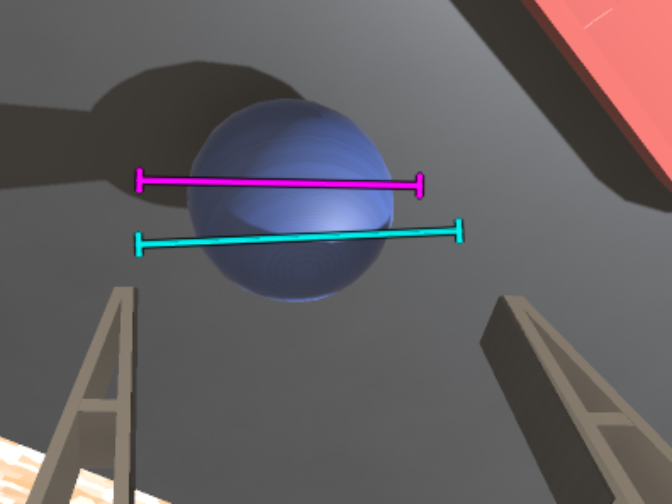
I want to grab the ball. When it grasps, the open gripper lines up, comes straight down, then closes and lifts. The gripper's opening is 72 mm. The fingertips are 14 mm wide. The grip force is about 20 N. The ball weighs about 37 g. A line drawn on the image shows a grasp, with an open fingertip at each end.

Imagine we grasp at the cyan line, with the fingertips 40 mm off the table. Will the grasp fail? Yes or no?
No
